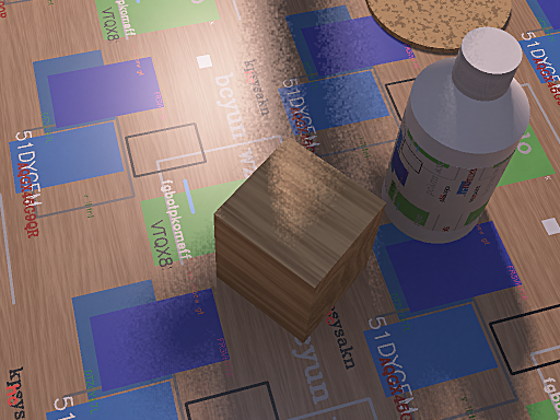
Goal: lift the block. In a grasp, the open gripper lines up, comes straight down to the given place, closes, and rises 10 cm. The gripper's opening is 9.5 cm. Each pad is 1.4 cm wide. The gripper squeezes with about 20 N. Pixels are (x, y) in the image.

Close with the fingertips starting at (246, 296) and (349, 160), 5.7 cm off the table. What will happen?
It's held firmly, and lifts cleanly.
